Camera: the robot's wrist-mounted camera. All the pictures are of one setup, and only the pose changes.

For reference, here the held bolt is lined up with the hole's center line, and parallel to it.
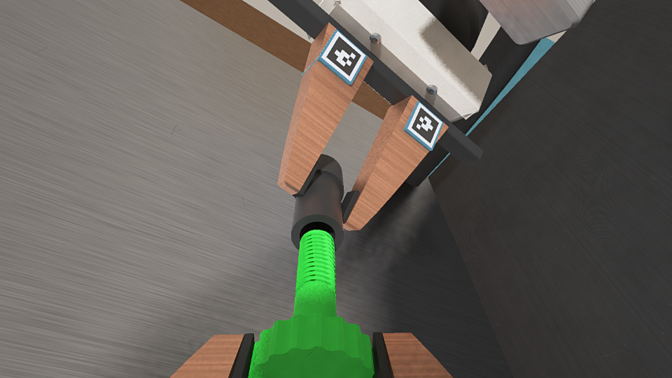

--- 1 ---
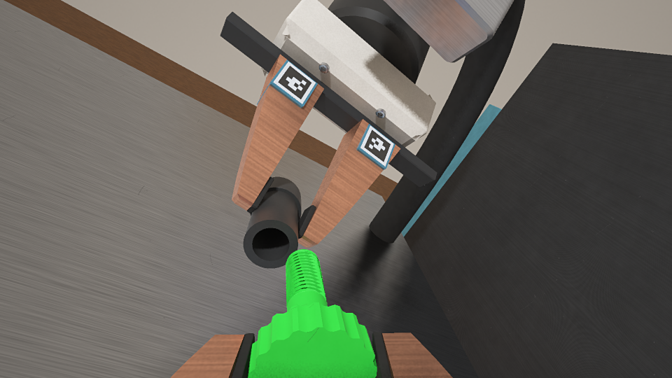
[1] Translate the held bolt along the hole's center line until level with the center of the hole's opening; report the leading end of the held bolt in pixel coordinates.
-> [302, 262]
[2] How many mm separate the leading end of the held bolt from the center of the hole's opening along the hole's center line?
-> 0.3 mm

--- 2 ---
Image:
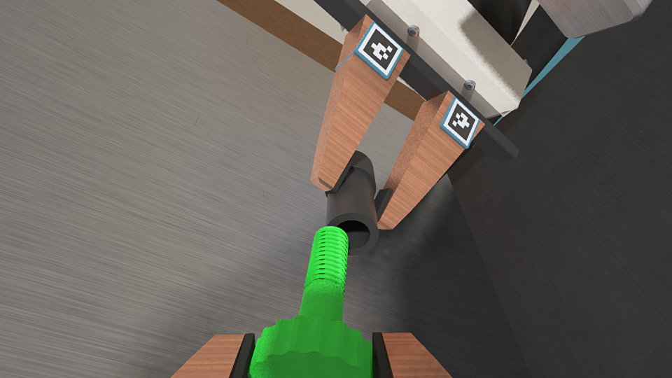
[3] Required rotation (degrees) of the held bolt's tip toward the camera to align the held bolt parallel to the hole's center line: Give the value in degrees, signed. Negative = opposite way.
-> -1
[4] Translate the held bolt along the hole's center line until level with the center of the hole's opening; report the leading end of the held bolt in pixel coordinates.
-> [331, 235]
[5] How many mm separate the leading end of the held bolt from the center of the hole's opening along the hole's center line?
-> 1.7 mm

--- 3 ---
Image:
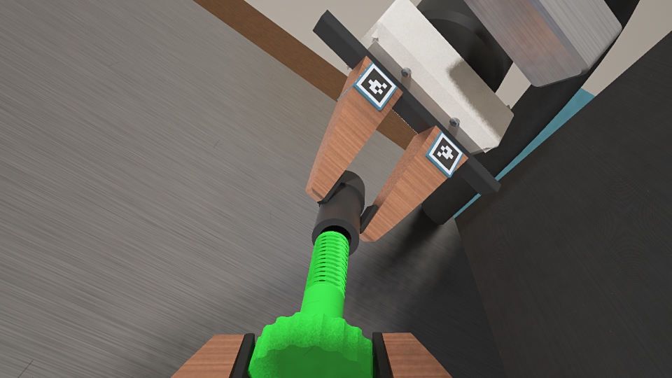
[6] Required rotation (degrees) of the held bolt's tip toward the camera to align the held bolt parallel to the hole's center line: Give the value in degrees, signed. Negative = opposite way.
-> -4
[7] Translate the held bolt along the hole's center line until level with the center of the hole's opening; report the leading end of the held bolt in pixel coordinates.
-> [336, 223]
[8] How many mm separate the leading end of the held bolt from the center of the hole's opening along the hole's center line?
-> 14.5 mm

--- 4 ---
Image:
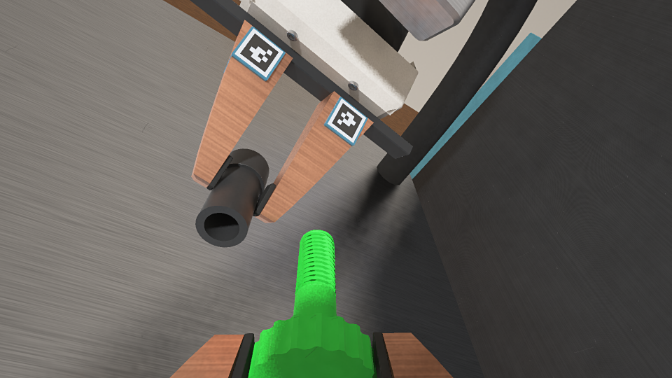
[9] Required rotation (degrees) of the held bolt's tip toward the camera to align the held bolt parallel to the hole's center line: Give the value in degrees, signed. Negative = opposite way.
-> 0
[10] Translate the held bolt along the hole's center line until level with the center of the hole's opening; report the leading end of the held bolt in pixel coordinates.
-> [317, 227]
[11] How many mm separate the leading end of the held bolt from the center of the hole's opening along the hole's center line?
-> 9.1 mm

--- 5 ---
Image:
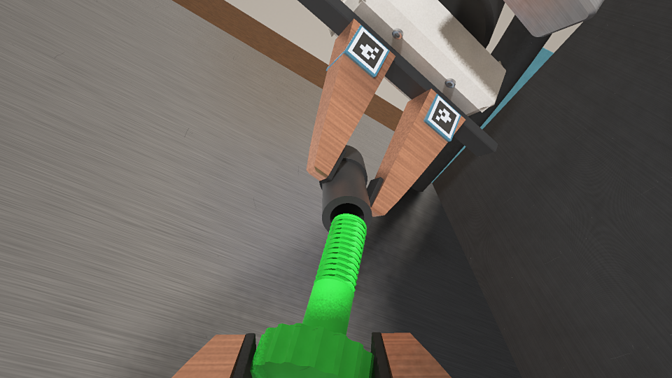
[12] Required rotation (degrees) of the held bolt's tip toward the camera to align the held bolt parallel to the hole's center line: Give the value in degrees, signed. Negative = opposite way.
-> -13
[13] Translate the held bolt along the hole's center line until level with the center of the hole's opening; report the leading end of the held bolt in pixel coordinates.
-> [347, 204]
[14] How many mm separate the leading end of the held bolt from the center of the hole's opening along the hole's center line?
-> 13.4 mm

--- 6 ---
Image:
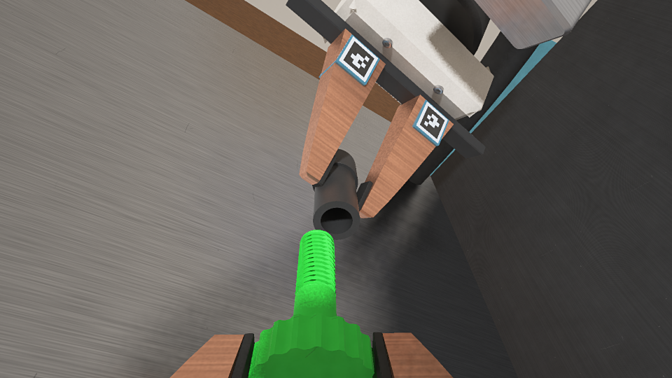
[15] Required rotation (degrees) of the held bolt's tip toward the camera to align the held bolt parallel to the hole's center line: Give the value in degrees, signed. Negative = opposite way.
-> 0
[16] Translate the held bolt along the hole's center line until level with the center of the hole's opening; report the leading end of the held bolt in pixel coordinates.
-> [318, 213]
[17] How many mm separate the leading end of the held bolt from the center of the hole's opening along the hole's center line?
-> 18.0 mm

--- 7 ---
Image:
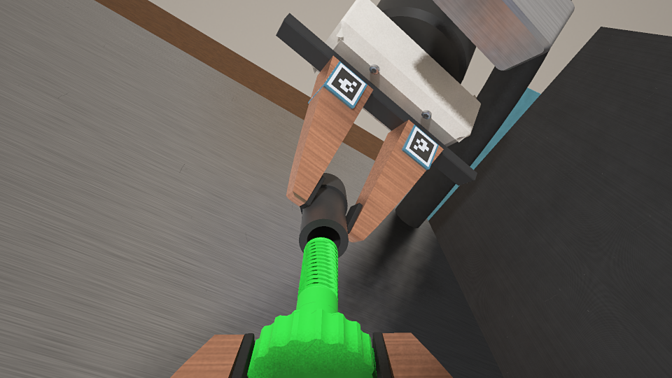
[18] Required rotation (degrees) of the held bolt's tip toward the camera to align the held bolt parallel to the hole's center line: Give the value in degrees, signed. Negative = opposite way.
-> -3
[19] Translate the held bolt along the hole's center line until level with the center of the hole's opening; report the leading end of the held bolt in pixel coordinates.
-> [321, 237]
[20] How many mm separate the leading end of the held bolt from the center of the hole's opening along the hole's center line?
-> 9.3 mm
